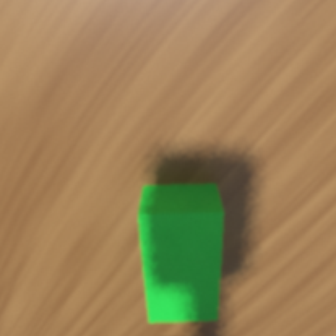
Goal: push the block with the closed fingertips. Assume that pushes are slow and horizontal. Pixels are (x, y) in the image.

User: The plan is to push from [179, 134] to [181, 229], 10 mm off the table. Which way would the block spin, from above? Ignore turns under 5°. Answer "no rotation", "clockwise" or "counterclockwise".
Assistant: no rotation
